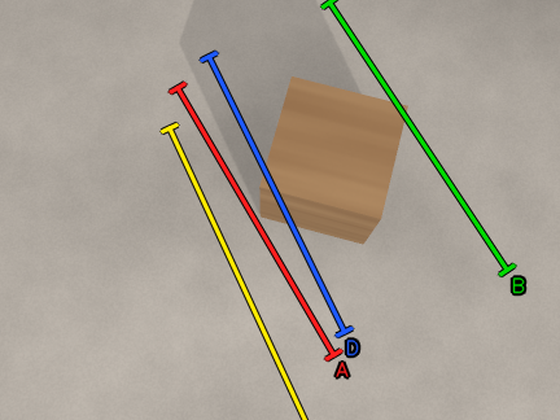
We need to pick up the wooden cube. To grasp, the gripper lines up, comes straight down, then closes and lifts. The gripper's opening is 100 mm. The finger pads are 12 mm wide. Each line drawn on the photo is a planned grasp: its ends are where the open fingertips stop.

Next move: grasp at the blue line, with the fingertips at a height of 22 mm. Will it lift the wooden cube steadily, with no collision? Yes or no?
No
